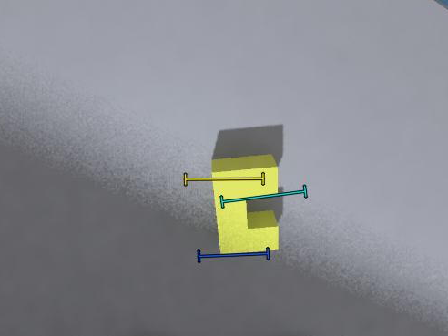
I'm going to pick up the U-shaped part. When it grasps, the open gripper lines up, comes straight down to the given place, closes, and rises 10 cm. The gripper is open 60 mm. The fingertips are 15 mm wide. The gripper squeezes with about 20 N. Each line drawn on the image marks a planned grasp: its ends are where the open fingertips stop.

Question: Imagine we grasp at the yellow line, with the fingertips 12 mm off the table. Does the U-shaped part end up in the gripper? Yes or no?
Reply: No
